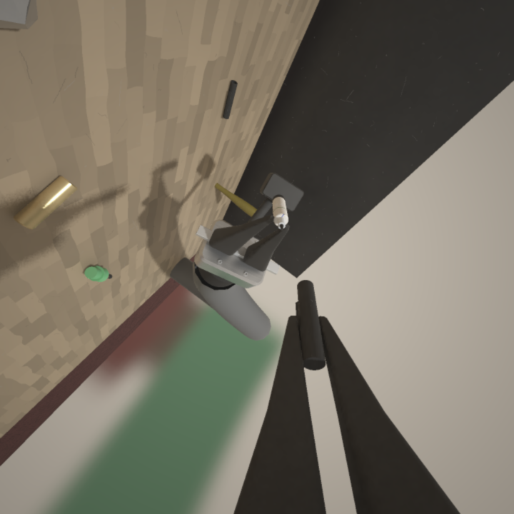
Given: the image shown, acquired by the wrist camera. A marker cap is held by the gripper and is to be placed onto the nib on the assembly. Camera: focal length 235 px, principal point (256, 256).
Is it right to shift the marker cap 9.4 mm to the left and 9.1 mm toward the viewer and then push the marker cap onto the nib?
No. Tilt the marker cap's rear end 3° to the right and 3° away from the viewer, pivoting on its leading end. Then make that move, and push it straight on.

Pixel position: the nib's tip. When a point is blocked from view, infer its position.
(282, 229)

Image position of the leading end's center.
(305, 285)

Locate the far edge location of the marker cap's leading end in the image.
(306, 291)

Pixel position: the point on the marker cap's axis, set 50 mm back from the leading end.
(313, 360)

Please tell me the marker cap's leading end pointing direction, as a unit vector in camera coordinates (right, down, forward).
[0.09, -0.57, 0.82]

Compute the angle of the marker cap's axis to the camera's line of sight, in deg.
42°

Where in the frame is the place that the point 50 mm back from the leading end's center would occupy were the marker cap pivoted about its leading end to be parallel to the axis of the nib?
(321, 363)

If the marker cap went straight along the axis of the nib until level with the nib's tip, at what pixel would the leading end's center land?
(295, 236)
